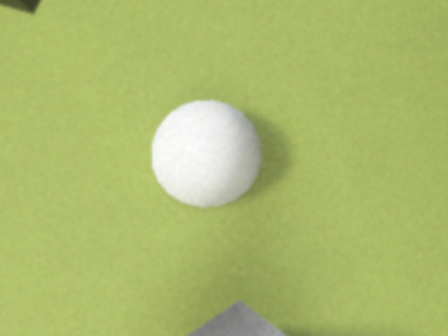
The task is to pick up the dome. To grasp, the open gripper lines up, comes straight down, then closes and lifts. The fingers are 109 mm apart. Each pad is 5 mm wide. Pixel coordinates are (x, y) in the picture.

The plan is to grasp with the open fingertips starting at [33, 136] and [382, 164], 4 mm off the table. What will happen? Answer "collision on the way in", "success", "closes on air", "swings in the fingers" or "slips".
success
